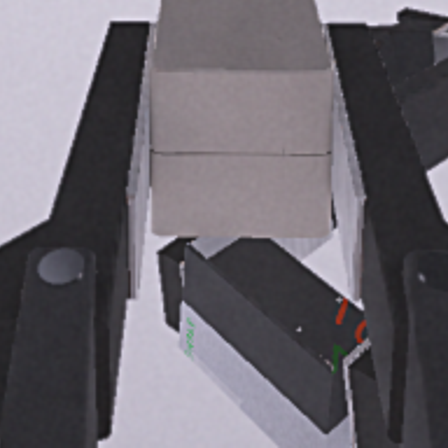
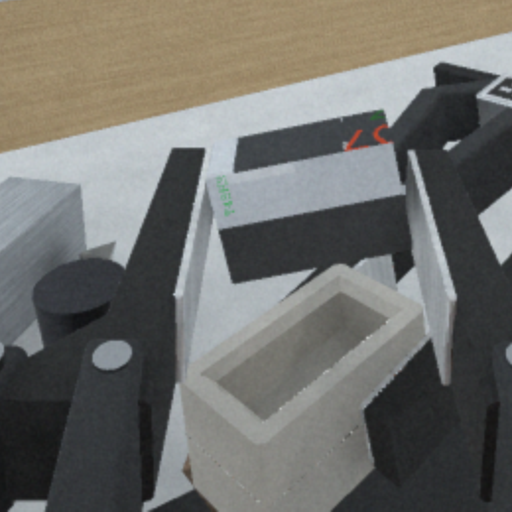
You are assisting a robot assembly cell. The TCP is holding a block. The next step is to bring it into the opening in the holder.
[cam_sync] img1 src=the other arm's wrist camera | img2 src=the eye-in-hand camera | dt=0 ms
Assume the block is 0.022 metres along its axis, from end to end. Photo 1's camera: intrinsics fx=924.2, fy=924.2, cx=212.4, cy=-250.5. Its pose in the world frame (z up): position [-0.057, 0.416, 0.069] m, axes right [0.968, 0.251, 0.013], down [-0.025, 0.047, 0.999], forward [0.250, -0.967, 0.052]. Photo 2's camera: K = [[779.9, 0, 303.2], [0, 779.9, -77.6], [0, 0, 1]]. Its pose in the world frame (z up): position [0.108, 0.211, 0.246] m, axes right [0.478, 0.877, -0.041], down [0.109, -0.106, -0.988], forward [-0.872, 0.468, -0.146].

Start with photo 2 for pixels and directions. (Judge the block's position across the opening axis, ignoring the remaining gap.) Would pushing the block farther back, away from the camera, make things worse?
No
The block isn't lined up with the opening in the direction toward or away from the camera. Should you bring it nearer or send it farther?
Farther
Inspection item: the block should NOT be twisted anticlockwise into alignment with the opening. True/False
False
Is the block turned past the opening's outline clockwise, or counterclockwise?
clockwise
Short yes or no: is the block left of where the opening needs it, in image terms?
No
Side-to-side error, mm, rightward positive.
5.0 mm
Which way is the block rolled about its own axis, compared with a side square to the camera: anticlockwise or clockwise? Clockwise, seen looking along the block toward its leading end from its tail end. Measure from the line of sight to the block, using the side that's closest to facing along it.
clockwise
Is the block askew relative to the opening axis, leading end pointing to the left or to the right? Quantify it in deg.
right, 6°
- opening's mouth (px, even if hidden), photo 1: (237, 148)
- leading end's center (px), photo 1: (281, 282)
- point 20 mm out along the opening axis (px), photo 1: (235, 263)
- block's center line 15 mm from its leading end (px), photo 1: (274, 359)
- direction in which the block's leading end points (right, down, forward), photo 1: [0.06, -0.98, -0.21]
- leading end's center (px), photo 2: (322, 247)
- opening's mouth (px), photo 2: (305, 340)
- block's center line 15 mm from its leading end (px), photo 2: (305, 175)
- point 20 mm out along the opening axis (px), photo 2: (295, 248)
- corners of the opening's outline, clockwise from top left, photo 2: (214, 372), (339, 282), (389, 310), (263, 411)
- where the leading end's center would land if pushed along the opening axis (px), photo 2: (333, 356)
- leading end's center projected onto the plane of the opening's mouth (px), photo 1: (282, 149)
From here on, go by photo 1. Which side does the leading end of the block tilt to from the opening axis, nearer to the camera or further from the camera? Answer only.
nearer
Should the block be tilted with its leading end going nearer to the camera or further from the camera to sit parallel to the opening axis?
further
